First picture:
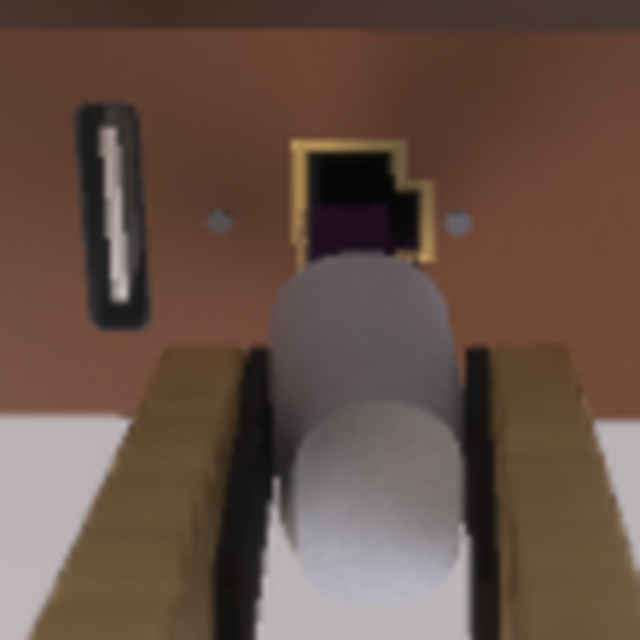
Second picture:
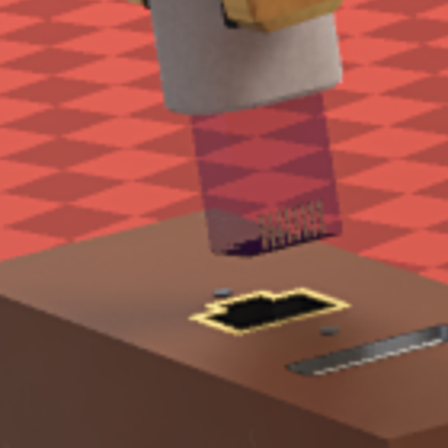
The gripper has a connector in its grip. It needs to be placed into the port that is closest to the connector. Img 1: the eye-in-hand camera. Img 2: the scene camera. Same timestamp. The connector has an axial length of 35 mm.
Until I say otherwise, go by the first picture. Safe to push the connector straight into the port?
No. Tilt the connector's tail end 6.9° to the left, pivoting on its leading end. Shift the connector 1.3 mm nearer to the camera. Then slide it straight in.
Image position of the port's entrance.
(350, 220)
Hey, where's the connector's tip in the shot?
(343, 273)
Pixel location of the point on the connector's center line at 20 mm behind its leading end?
(362, 398)
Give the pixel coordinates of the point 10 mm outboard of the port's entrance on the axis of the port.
(343, 276)
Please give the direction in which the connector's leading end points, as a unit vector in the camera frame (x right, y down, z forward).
[-0.08, -0.48, 0.87]
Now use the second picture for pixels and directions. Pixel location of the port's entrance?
(270, 311)
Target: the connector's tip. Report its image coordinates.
(277, 244)
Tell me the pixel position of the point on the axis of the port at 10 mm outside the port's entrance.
(262, 215)
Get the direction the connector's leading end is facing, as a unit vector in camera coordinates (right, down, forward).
[0.16, 0.98, 0.08]
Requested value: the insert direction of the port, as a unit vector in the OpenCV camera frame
[0.10, 0.98, 0.18]
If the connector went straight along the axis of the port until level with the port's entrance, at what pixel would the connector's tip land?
(282, 309)
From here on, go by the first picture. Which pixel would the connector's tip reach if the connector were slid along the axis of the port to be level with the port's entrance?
(348, 236)
